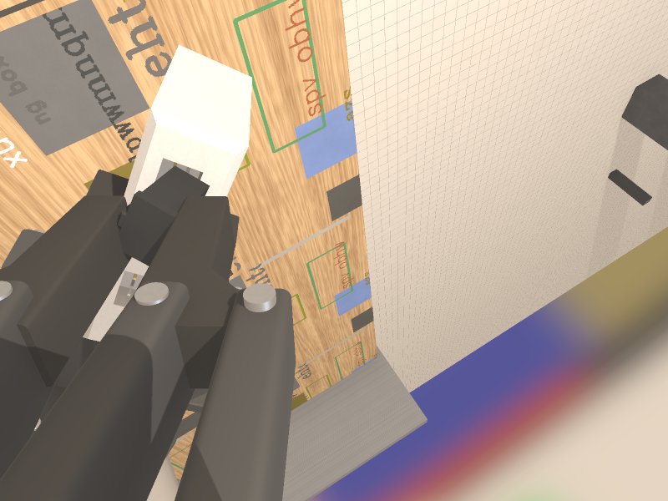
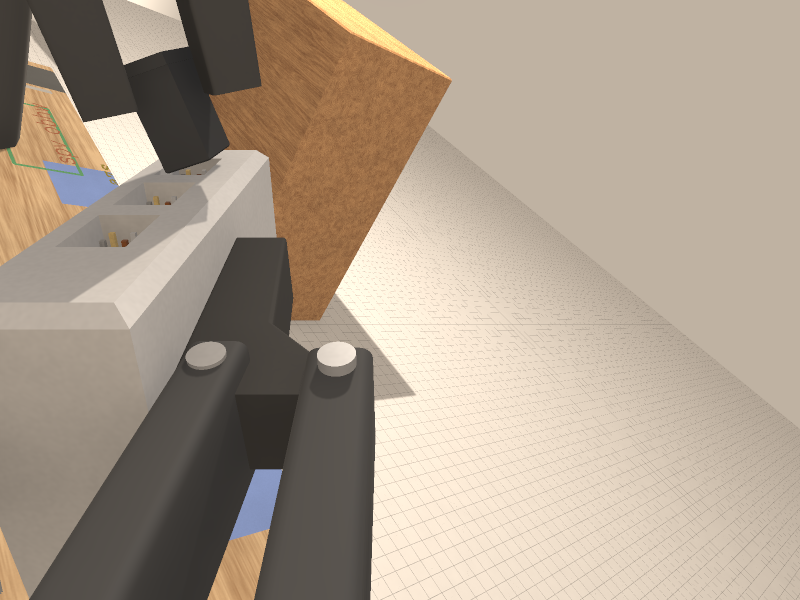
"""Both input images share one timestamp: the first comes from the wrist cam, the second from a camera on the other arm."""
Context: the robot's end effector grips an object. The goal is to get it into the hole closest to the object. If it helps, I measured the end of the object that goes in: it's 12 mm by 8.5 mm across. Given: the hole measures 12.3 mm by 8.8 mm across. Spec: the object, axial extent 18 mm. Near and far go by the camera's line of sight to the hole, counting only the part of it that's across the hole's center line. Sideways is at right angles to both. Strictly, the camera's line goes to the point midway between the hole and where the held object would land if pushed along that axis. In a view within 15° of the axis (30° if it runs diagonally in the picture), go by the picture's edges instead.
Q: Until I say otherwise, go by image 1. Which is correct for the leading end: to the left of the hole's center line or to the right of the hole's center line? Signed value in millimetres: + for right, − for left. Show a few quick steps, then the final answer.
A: Leading end at [183, 196], hole at [175, 187]
Gap along the axis ≈ 1.4 mm
Pushed straight in, it lands at [184, 193]
Its miss has a component of 10.3 px right
Scale that way ≈ 4.68 px/mm
Offset = 10.3 / 4.68 = 2.2 mm
Final answer: 2.2

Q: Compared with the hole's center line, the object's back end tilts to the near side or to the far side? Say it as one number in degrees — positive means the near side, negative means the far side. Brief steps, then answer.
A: Leading end at [183, 196]
10 mm back along its center line: [163, 215]
If it were straight, that would be at [177, 222]
The difference has a component of 1.9 px to the near side
At about 3.91 px/mm, that's 1.9 / 3.91 = 0.5 mm
Its back end leans asin(0.5 / 10) = 3° that way, so its leading end points to the far side
Final answer: 3

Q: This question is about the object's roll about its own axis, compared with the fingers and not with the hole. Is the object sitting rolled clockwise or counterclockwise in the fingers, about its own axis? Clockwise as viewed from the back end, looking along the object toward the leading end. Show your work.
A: Across its leading end, its midline runs from [166, 186] to [200, 206]
Square in the fingers, that would run from [165, 195] to [201, 197]
So it's rolled about 30° clockwise
Final answer: Clockwise

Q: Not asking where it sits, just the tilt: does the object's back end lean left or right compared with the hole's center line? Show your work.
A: Leading end at [183, 196]
10 mm back along its center line: [163, 215]
If it were straight, that would be at [177, 222]
The difference has a component of 15.1 px left
At about 5.07 px/mm, that's 15.1 / 5.07 = 3.0 mm
Its back end leans asin(3.0 / 10) = 17° that way, so its leading end points right
Final answer: Left

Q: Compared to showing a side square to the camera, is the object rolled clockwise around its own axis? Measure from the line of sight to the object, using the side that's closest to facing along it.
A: No

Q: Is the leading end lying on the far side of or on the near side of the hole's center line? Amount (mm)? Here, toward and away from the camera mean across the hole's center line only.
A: 0.8 mm to the far side

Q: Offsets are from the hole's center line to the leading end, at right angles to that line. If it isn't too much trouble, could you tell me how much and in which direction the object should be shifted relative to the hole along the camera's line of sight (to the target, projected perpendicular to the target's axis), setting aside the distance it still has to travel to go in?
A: 0.8 mm toward the camera
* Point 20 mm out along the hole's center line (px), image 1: [160, 241]
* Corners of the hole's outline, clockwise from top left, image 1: [163, 157], [203, 172], [186, 215], [147, 202]
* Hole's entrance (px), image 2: [189, 166]
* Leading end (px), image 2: [199, 159]
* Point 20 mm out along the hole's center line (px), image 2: [171, 49]
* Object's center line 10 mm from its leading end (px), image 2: [175, 105]
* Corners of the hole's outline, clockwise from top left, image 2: [153, 175], [176, 158], [222, 158], [204, 175]
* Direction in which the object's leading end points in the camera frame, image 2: [0.30, 0.86, 0.41]
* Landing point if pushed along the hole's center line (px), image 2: [201, 167]

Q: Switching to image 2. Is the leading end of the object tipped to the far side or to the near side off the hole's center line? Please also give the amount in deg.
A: 7° to the near side
